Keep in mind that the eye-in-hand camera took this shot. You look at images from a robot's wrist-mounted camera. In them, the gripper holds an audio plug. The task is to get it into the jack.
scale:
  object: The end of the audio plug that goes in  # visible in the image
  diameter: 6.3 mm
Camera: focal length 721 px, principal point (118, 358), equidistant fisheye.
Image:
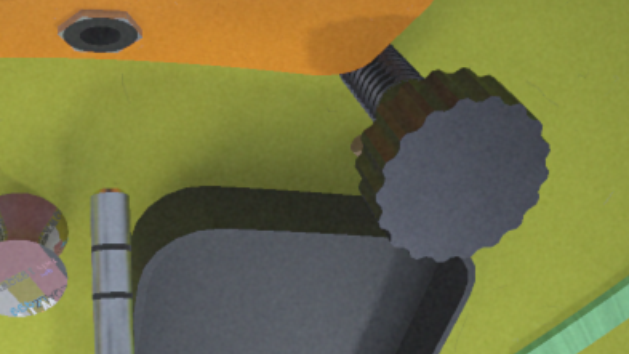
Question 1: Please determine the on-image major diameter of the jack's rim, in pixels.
41 px

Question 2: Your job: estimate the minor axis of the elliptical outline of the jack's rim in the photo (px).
19 px

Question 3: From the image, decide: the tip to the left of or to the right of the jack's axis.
right

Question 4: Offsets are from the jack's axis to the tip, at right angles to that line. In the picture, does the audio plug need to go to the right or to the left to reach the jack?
It needs to go to the left.

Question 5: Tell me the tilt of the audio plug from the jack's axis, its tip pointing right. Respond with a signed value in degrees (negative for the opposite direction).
-1

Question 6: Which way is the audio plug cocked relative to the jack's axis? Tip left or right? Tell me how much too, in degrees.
left, 1 degree

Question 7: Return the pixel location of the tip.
(109, 191)

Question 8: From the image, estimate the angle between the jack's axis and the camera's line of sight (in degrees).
61 degrees

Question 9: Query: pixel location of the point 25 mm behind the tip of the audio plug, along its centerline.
(114, 348)

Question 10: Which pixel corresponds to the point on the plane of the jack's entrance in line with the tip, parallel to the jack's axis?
(107, 34)

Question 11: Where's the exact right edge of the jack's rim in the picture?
(121, 35)

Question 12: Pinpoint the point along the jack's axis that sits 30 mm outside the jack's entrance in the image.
(101, 200)

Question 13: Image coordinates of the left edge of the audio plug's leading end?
(95, 191)

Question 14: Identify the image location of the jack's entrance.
(100, 35)

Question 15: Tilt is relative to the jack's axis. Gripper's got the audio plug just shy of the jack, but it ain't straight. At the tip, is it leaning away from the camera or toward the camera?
Toward

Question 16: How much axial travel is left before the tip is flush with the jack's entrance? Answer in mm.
28.6 mm

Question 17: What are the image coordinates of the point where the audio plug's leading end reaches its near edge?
(109, 187)

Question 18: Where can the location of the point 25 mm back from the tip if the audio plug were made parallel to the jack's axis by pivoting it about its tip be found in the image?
(111, 347)
